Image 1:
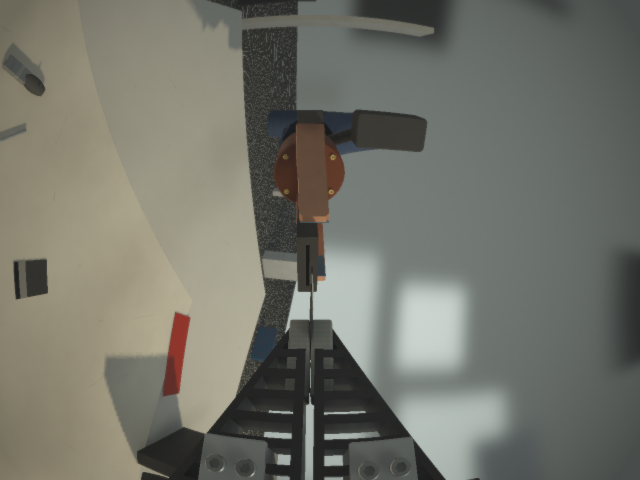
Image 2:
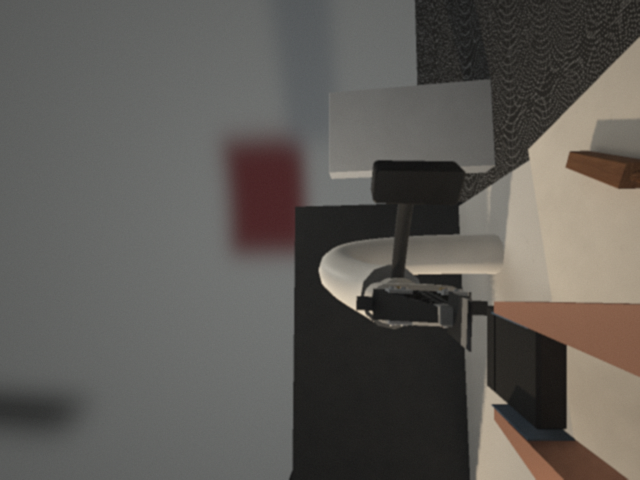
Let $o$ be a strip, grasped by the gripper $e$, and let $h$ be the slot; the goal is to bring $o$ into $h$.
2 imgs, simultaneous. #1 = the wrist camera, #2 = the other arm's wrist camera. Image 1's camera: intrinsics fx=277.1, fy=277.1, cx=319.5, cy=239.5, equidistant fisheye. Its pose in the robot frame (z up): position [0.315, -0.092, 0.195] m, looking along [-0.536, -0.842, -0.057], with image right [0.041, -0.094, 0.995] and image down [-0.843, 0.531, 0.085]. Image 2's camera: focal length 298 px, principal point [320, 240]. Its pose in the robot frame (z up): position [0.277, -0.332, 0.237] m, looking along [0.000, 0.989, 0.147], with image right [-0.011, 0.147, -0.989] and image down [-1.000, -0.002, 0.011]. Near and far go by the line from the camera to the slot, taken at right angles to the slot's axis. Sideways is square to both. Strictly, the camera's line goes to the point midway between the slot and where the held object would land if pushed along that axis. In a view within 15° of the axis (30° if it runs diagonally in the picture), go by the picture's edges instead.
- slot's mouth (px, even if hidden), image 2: [498, 346]
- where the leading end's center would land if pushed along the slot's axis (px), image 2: [494, 340]

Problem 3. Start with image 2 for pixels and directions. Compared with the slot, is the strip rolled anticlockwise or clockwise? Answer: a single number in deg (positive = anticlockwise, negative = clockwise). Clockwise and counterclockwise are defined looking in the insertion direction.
2

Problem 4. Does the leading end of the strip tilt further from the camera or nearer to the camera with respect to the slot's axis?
nearer

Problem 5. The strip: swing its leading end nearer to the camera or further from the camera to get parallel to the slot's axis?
further
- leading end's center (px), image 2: [471, 326]
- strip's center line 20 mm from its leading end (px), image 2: [454, 316]

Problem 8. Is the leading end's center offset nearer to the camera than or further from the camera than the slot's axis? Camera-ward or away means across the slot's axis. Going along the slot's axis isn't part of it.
nearer
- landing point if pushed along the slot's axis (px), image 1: [311, 262]
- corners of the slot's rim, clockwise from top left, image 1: [305, 245], [309, 245], [308, 285], [305, 285]

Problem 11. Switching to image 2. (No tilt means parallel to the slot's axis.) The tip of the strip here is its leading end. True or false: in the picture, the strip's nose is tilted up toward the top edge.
False

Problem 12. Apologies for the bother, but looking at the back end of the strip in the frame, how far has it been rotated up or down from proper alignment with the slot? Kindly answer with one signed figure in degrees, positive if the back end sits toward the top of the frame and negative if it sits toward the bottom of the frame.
+2°
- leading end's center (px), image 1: [312, 289]
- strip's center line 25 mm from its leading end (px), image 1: [311, 335]
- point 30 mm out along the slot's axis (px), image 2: [464, 325]
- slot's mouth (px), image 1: [307, 266]
